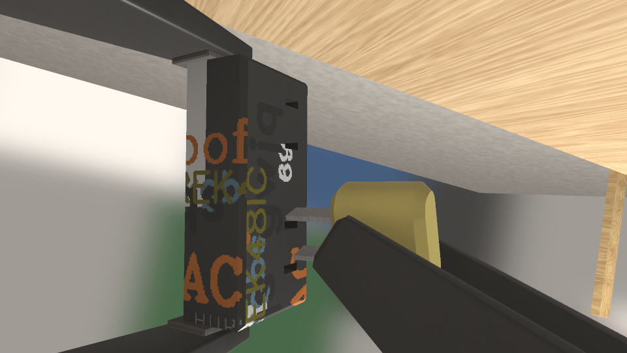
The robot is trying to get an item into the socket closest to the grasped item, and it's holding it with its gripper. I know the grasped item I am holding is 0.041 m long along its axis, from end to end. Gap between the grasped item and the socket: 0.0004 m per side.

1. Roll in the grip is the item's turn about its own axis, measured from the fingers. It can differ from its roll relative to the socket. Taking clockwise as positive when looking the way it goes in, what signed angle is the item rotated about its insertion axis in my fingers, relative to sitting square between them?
-21.1°

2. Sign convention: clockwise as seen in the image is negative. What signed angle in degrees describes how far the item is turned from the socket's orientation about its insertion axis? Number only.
21.1

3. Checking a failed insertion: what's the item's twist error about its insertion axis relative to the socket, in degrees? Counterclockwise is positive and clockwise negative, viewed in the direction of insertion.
21.1°

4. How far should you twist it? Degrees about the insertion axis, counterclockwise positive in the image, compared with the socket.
-21.1

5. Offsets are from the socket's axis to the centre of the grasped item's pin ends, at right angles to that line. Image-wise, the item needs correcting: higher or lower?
Lower

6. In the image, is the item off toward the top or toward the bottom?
Top
